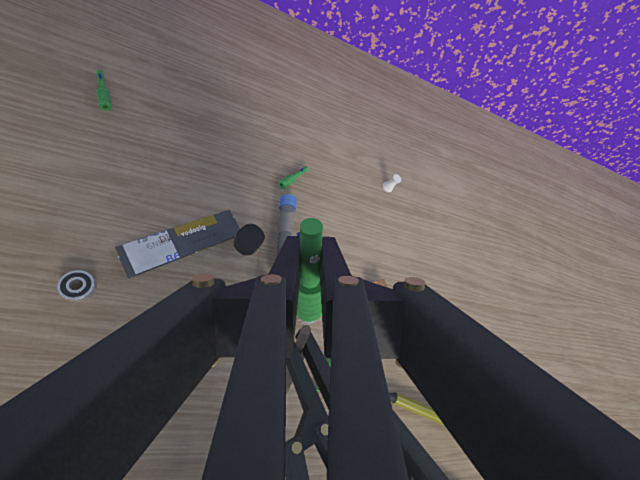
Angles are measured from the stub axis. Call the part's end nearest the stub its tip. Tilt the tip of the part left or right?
Left

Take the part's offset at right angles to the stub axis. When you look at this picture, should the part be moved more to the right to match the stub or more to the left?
right

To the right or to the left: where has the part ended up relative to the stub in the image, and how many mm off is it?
To the left, 2.2 mm

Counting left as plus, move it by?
-2.2 mm
